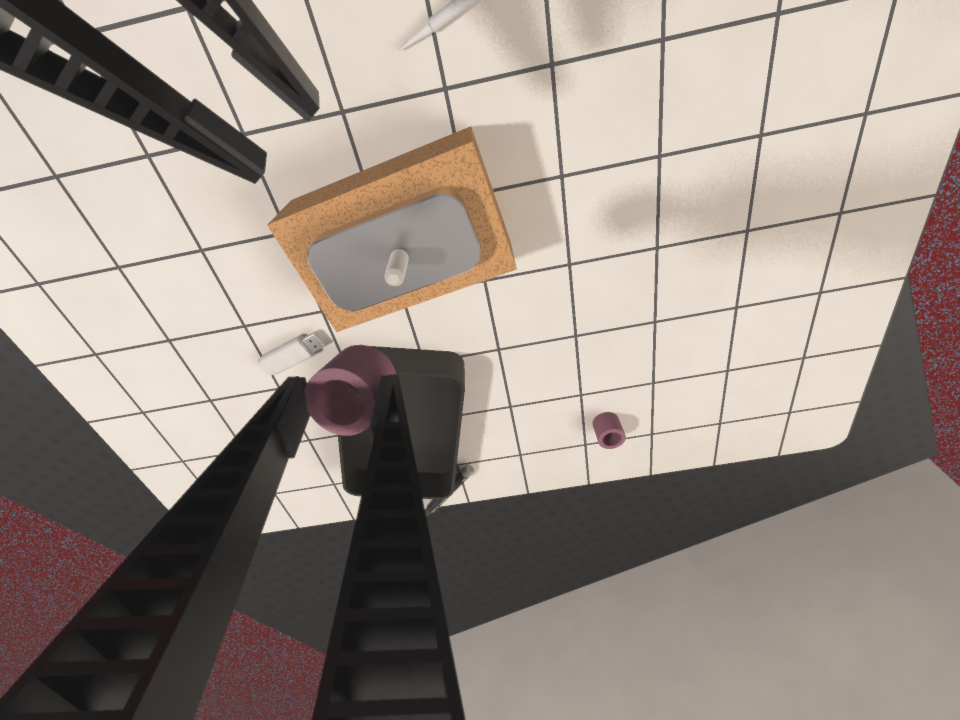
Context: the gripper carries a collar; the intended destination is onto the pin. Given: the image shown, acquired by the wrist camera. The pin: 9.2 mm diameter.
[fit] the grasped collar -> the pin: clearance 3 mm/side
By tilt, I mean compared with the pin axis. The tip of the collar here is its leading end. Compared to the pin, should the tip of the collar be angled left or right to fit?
Left.
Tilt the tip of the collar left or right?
Left
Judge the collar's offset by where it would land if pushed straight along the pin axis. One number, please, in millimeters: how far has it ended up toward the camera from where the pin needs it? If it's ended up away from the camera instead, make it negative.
+1.4 mm
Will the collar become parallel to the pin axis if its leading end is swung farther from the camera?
No
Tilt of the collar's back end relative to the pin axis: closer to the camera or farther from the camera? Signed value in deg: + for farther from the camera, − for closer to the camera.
-10
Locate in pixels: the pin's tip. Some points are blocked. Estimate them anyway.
(393, 279)
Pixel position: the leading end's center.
(364, 375)
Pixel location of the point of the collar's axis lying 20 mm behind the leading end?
(340, 401)
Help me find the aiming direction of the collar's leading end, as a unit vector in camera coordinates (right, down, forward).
[0.13, -0.37, 0.92]
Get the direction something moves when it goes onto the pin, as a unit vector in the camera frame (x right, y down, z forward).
[-0.03, -0.58, 0.82]
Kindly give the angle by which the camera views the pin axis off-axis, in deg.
27°
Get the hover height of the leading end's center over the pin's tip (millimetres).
77.7 mm
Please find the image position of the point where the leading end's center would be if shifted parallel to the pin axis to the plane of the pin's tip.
(392, 276)
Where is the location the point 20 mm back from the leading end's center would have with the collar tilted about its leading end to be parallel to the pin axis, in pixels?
(353, 415)
